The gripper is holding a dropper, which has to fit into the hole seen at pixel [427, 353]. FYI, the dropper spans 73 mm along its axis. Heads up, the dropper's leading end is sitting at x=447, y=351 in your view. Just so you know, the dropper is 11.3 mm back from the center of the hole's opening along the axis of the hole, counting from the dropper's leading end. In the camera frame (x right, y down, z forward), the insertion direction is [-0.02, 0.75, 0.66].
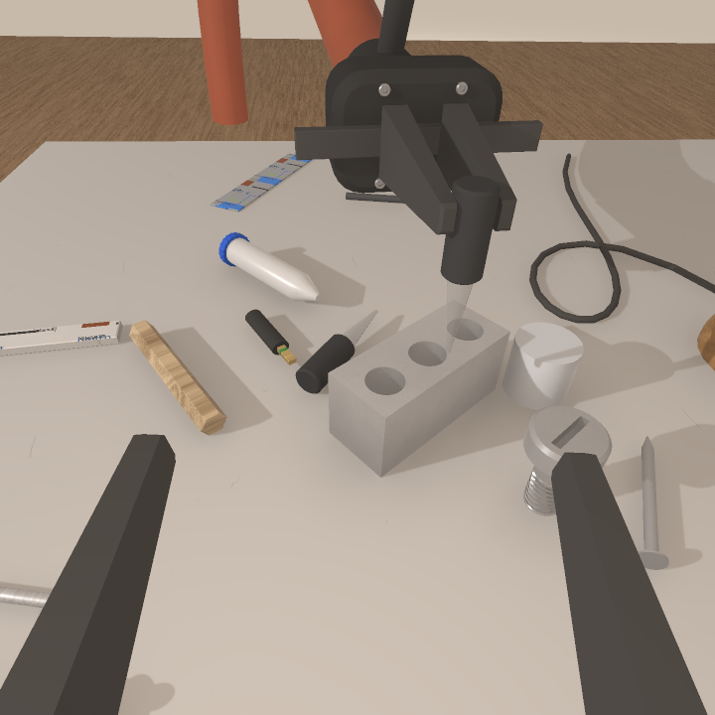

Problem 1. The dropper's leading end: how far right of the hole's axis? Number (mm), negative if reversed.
8.7
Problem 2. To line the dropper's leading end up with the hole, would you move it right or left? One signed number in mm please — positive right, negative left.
-8.7
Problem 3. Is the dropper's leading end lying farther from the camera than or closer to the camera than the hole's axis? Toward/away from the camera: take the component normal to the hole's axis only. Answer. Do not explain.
closer
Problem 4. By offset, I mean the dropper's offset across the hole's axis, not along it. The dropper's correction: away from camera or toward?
Away from the camera.
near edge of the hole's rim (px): x=425, y=365
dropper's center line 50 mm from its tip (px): x=466, y=246
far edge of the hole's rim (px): x=429, y=341
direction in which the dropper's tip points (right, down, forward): [-0.02, 0.75, 0.66]
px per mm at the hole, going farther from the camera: 1.4
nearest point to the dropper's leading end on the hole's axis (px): x=430, y=333
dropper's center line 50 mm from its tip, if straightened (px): x=466, y=246
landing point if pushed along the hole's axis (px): x=444, y=371
